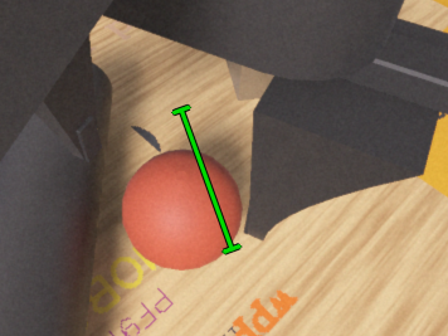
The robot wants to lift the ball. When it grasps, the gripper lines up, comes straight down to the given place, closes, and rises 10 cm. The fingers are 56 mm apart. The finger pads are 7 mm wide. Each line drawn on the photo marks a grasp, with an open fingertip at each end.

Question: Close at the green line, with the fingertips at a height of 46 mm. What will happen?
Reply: The fingers miss it, and close on air.
